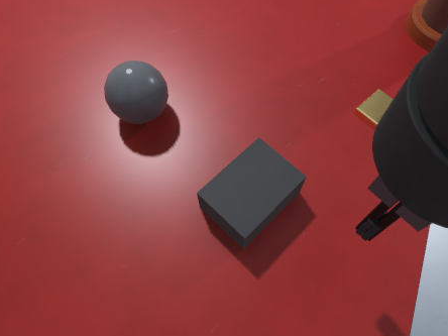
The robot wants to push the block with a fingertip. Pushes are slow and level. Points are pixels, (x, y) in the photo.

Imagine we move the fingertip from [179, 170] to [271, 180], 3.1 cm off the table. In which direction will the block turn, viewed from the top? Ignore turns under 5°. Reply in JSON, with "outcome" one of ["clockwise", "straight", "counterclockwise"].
{"outcome": "clockwise"}
